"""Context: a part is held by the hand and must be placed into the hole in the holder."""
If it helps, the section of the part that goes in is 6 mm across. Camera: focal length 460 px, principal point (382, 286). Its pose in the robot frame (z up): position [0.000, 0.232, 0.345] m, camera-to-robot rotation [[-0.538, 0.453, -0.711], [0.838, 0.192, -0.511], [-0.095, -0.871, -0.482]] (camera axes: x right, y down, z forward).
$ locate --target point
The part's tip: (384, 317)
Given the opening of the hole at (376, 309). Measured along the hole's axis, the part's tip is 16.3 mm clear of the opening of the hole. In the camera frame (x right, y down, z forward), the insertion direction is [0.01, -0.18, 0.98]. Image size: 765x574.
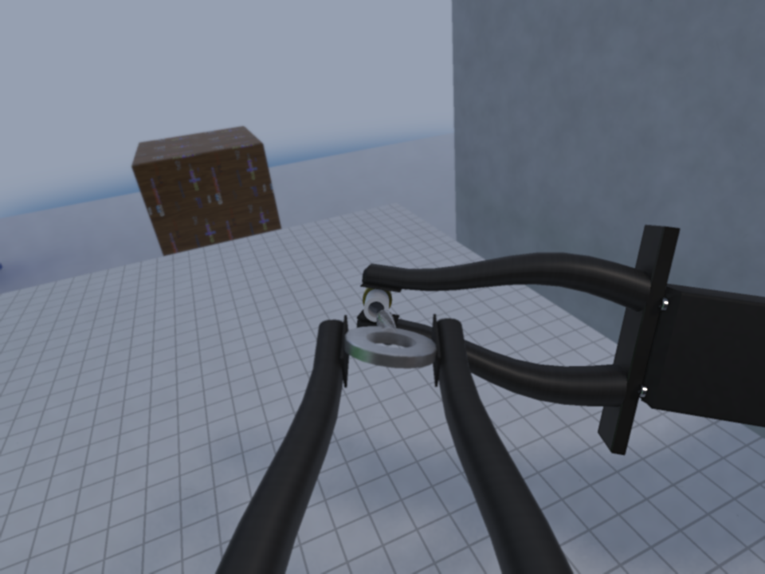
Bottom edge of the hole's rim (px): (376, 317)
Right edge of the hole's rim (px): (384, 309)
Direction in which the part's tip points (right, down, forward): [-0.05, -0.18, 0.98]
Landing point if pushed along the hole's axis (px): (384, 307)

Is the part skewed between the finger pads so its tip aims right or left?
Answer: Left

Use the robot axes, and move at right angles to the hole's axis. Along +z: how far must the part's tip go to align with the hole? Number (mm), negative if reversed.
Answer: -0.7

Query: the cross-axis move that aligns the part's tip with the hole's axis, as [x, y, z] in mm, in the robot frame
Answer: [2.1, -2.7, -0.7]

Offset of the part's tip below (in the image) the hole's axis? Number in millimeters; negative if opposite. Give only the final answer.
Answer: -1.0

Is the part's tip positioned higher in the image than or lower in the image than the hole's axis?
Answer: Higher

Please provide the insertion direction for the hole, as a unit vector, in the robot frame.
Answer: [-0.79, -0.53, -0.31]

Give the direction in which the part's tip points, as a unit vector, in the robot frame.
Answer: [-0.76, -0.58, -0.31]
